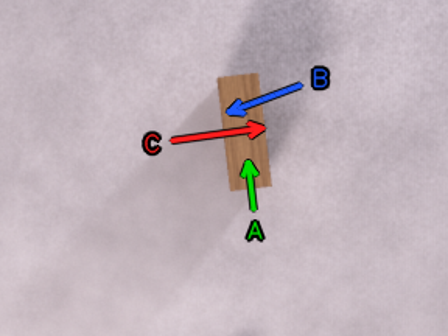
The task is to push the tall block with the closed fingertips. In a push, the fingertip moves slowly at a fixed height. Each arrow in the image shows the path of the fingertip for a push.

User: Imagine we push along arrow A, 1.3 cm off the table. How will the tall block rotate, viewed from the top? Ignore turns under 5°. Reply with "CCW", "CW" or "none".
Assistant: none
